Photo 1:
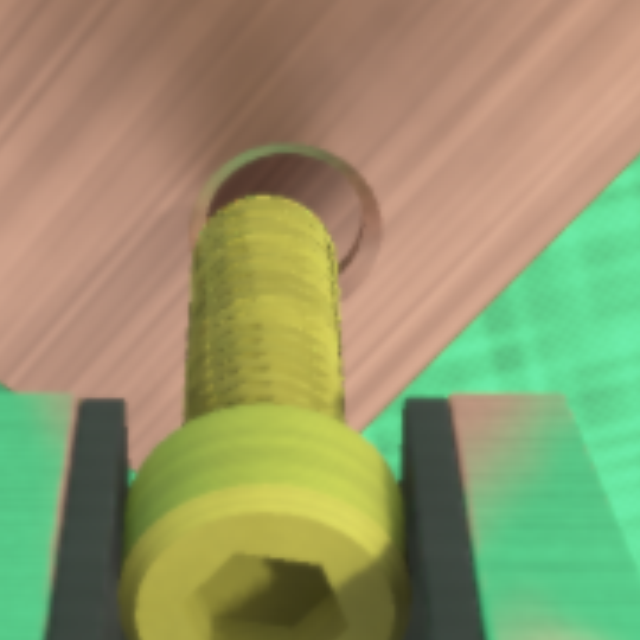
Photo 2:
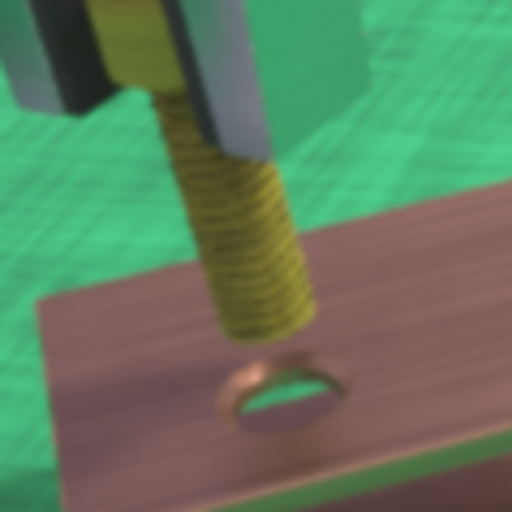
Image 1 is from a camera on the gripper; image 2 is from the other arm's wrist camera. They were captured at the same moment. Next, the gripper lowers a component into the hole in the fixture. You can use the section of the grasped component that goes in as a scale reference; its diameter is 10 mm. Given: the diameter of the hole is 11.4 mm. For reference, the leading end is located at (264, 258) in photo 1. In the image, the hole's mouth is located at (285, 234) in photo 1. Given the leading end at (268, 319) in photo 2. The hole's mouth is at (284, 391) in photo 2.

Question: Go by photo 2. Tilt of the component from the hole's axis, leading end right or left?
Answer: Right

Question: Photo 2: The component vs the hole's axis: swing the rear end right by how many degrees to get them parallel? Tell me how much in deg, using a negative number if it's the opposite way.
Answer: +3

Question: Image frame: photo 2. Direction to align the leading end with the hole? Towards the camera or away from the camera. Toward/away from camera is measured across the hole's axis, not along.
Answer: Towards

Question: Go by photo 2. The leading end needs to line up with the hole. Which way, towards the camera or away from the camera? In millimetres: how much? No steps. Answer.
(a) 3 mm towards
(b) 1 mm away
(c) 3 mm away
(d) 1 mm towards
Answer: a

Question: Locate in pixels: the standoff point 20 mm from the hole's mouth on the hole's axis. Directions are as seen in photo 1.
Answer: (299, 376)

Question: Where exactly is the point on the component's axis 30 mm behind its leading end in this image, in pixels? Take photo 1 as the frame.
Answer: (264, 519)

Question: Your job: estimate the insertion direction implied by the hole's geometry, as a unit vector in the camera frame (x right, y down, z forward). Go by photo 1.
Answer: [-0.05, -0.59, 0.81]

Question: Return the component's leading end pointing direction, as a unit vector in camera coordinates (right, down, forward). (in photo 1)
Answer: [-0.01, -0.61, 0.79]

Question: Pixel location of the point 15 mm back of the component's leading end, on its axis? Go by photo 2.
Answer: (231, 189)

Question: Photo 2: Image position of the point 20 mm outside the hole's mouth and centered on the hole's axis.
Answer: (244, 219)

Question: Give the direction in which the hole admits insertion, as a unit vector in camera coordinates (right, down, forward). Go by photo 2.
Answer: [0.13, 0.86, 0.50]

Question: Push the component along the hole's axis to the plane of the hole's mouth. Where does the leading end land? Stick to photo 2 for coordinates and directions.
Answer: (282, 378)

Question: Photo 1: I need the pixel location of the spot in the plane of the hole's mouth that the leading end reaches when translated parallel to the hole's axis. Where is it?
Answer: (260, 212)

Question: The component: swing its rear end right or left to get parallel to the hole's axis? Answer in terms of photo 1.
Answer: Right

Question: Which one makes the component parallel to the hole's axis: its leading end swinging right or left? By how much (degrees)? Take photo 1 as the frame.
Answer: Left, 2 degrees
